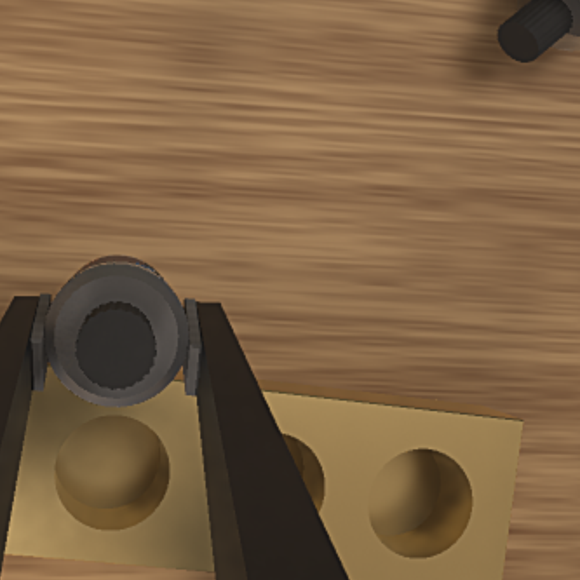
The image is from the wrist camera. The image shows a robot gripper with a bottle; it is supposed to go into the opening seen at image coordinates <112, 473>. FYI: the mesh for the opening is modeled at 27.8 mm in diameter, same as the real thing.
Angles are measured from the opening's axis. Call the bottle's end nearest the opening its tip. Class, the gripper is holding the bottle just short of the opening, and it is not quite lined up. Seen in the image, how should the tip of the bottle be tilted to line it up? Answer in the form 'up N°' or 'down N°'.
down 2°
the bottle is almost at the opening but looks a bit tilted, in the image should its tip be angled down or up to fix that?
its tip should be angled down.
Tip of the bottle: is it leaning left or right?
Right.
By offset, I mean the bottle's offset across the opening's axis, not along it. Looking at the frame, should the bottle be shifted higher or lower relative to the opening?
Lower
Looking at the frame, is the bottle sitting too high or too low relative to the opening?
Too high
